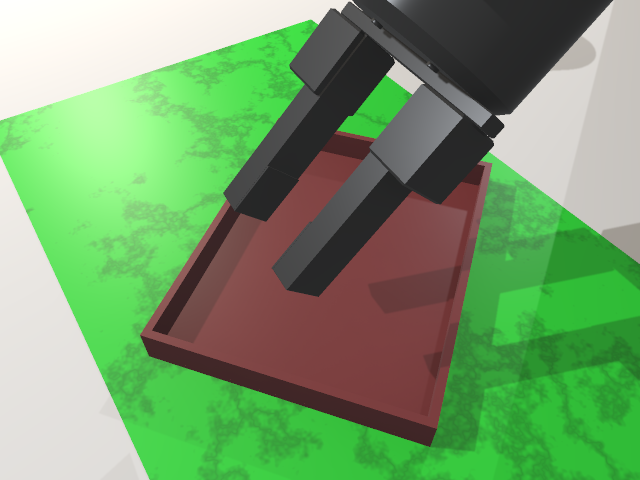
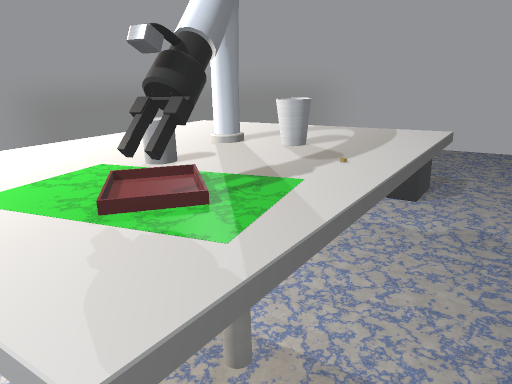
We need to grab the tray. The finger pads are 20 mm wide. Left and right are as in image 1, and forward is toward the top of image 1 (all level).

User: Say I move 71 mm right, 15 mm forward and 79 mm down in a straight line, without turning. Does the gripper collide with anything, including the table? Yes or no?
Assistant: Yes
